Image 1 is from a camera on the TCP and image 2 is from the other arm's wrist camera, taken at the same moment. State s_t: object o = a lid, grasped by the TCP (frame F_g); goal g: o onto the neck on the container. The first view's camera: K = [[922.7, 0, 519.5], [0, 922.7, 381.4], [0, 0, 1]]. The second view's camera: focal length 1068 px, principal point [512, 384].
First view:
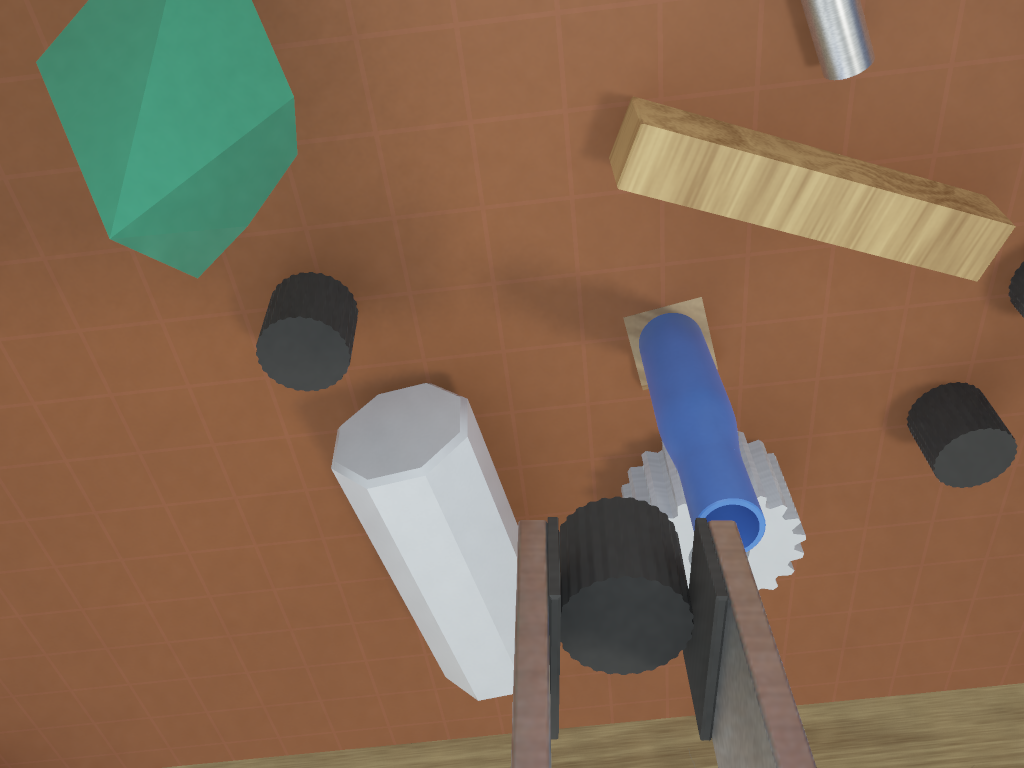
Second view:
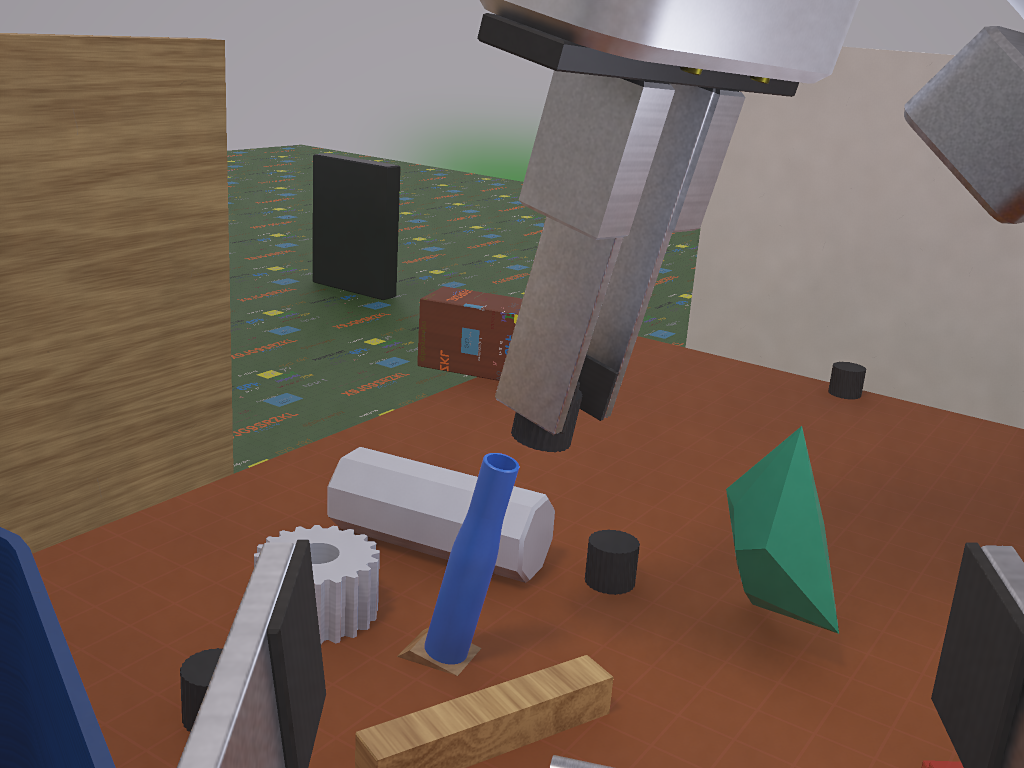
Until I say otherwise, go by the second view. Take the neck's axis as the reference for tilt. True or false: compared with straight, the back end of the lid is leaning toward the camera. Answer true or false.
false
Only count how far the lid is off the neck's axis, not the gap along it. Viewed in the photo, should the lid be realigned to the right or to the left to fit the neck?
Left
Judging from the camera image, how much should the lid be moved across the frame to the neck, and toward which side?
9 mm toward the left
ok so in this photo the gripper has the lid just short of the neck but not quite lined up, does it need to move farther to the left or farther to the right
farther to the left
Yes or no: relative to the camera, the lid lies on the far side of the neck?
Yes
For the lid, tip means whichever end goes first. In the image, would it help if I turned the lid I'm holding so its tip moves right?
No
